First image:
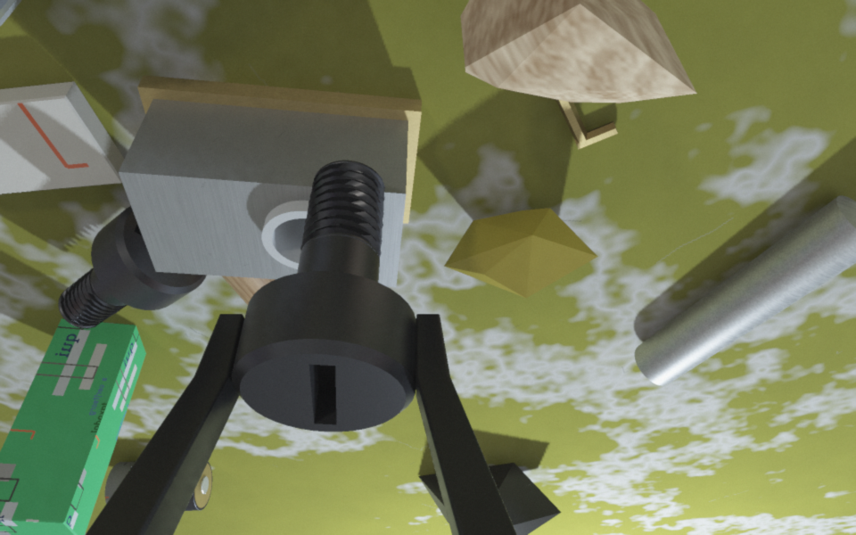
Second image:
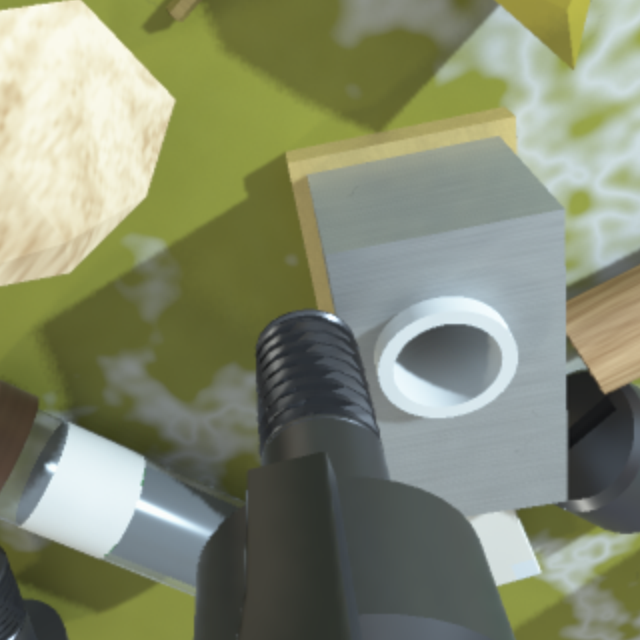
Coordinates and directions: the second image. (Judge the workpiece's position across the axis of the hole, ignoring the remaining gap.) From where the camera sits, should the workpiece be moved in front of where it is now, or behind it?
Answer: behind
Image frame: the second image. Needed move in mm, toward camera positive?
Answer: -15 mm
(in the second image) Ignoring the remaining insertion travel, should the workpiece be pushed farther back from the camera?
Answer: Yes.
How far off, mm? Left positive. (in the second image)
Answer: 25 mm
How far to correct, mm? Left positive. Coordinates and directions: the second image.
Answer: -25 mm
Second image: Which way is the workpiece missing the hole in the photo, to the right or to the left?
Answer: It's missing it to the left.
